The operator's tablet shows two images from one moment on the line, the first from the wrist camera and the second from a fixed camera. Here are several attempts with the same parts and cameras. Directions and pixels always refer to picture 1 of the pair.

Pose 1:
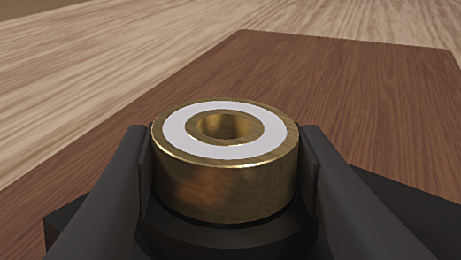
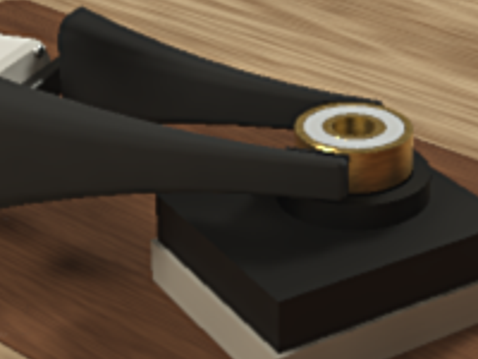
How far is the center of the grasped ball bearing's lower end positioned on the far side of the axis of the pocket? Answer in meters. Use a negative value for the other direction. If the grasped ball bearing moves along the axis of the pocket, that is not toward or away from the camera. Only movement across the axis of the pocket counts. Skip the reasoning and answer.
0.000
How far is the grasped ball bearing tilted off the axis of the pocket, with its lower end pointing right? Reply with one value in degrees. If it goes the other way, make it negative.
0
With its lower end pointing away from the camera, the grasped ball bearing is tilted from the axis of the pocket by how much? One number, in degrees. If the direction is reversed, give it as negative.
0
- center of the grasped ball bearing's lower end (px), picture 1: (223, 174)

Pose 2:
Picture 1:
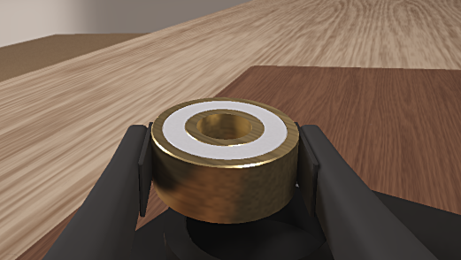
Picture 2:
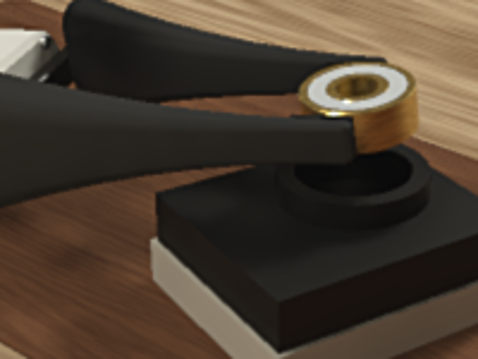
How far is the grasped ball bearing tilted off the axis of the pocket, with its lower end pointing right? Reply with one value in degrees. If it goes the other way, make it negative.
-5
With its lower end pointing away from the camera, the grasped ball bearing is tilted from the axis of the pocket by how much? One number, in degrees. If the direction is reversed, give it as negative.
5
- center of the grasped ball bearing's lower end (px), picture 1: (223, 174)

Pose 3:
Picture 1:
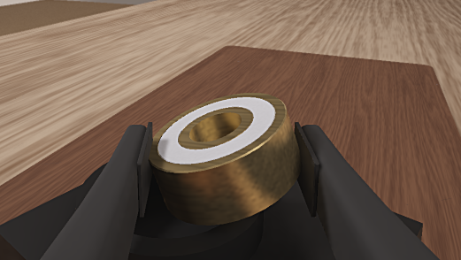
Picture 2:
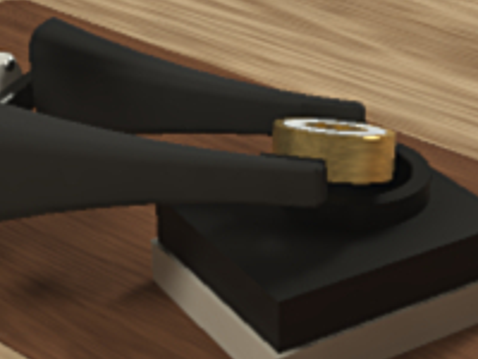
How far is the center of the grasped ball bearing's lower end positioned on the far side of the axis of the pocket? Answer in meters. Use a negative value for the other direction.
-0.003
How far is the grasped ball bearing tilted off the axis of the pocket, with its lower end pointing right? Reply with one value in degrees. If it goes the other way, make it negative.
19
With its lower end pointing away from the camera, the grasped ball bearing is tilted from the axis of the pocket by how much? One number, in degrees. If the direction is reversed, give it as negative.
1
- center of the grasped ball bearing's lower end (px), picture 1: (232, 173)

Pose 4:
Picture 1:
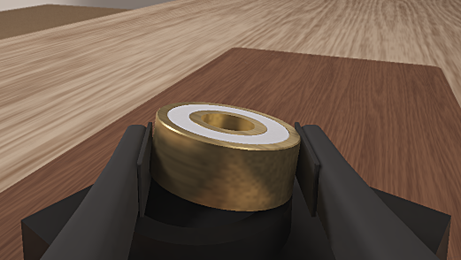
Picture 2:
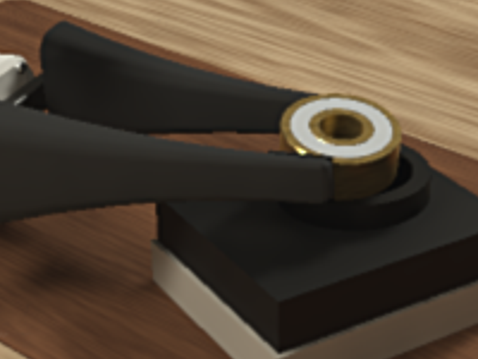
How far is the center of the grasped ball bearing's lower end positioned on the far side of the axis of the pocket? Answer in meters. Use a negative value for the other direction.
-0.004
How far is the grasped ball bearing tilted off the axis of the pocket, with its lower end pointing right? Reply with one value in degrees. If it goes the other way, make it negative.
-8
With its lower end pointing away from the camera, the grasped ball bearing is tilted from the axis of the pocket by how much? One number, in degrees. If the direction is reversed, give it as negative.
-7
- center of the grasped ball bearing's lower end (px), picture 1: (220, 173)

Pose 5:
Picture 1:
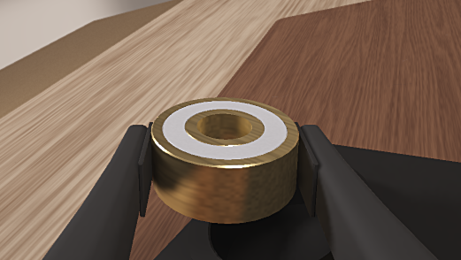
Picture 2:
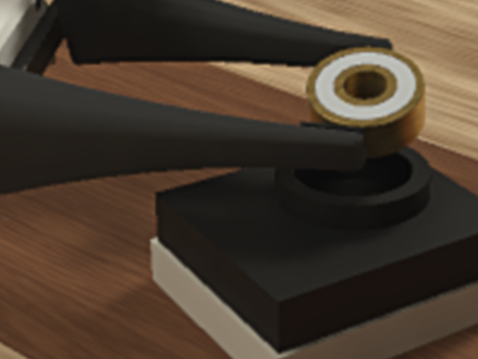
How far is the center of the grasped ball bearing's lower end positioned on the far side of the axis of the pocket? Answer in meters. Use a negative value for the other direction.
0.003
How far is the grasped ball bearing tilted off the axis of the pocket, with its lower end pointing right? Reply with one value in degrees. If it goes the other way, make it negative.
-19
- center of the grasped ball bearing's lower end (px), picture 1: (223, 174)

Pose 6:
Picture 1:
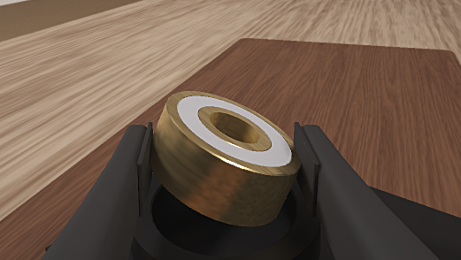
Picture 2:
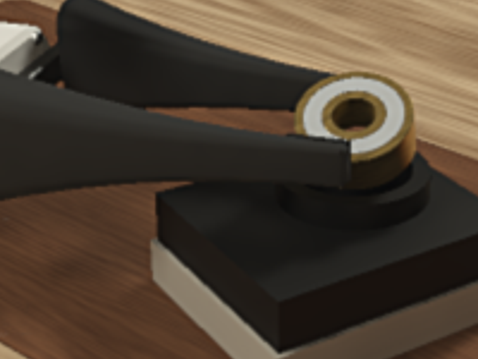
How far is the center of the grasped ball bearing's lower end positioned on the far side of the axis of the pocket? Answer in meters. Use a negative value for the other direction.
0.001
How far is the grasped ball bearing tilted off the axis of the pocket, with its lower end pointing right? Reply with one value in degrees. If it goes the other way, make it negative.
-24
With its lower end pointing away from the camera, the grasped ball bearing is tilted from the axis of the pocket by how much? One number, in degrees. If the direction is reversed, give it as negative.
-1
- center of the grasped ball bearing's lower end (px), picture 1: (214, 172)
